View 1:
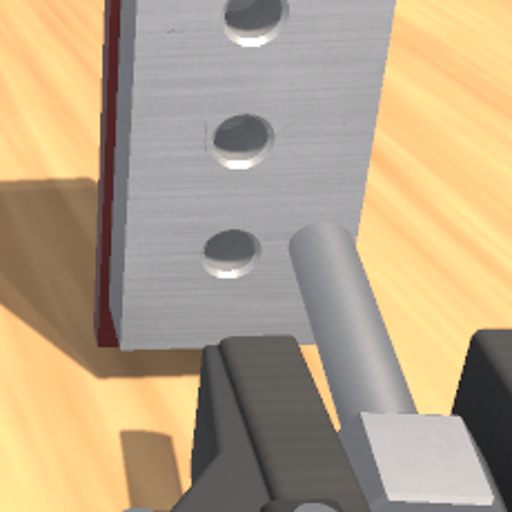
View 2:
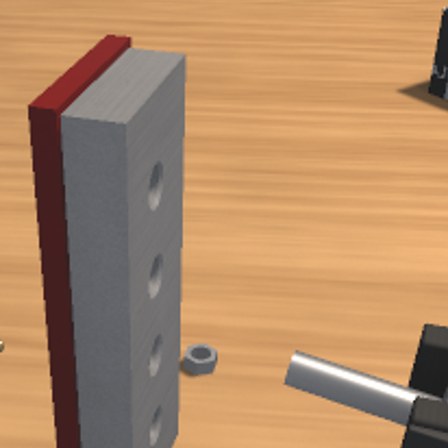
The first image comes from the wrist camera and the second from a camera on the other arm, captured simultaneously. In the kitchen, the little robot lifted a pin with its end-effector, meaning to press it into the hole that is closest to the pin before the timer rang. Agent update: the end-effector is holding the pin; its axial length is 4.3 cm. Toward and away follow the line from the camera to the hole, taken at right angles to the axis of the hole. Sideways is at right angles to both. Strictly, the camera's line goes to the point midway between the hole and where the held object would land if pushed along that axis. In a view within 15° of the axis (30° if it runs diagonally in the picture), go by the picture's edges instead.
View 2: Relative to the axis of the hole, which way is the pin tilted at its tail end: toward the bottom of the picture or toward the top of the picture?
Down
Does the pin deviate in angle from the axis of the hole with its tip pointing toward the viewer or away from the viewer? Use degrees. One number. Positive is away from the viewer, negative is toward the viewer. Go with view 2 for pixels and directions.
0.2
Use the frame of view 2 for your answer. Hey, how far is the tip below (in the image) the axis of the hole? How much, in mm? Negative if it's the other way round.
-3.1
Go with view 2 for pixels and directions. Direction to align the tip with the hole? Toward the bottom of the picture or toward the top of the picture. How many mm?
Down, 3.1 mm
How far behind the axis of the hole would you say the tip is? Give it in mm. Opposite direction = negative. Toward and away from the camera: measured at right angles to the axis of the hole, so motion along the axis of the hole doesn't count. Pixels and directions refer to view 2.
-0.4
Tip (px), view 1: [320, 245]
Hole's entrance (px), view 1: [242, 141]
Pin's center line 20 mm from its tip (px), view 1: [360, 365]
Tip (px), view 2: [290, 367]
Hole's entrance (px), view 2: [156, 355]
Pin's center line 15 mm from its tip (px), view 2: [355, 389]
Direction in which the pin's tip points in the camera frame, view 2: [-0.92, -0.31, 0.25]
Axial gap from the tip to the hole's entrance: 30.9 mm
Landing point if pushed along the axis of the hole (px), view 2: [158, 342]
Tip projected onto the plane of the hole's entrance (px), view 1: [254, 126]
